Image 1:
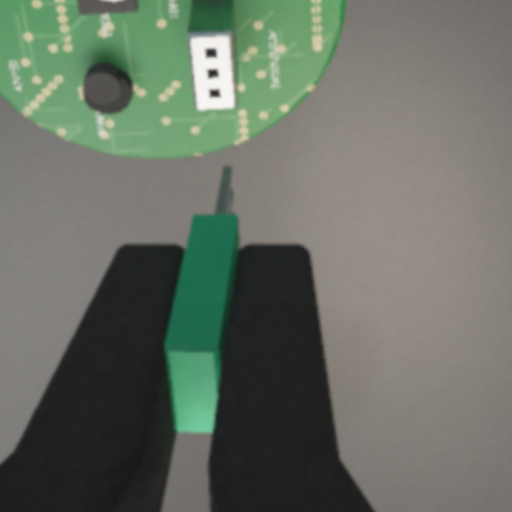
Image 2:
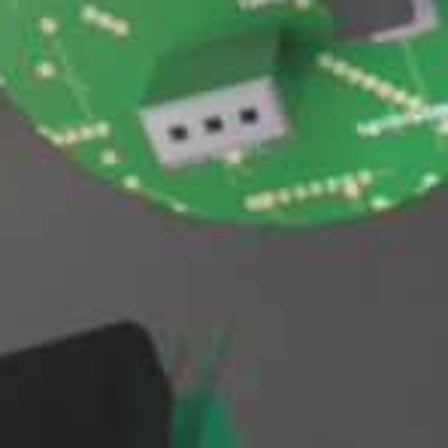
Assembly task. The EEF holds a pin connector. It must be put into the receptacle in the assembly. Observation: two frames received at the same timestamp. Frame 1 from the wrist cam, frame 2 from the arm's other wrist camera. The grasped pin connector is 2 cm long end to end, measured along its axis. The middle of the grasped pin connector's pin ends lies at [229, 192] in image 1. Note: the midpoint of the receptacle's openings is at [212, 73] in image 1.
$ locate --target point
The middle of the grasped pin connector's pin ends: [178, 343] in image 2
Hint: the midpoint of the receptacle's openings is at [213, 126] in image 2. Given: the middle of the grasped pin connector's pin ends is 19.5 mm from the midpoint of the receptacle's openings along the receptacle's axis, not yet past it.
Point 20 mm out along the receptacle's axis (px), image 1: [203, 200]
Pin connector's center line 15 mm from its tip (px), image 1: [205, 329]
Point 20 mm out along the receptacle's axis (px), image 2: [157, 318]
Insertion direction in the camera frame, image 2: [0.12, -0.42, 0.90]
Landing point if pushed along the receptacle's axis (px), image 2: [229, 153]
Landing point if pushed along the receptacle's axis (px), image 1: [234, 70]
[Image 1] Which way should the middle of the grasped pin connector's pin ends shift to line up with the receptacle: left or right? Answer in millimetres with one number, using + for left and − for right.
2.2
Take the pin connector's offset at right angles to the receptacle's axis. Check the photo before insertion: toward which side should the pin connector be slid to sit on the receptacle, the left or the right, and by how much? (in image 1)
The left, 2.2 mm
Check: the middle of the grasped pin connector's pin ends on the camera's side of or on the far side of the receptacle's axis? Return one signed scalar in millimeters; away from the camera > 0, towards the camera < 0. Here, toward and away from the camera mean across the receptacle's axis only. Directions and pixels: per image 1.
-0.5
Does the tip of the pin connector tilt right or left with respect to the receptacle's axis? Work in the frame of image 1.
Right
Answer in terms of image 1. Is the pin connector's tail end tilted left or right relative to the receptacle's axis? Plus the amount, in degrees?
5 degrees left
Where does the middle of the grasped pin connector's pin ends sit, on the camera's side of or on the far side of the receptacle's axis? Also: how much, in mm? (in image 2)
1.8 mm to the far side
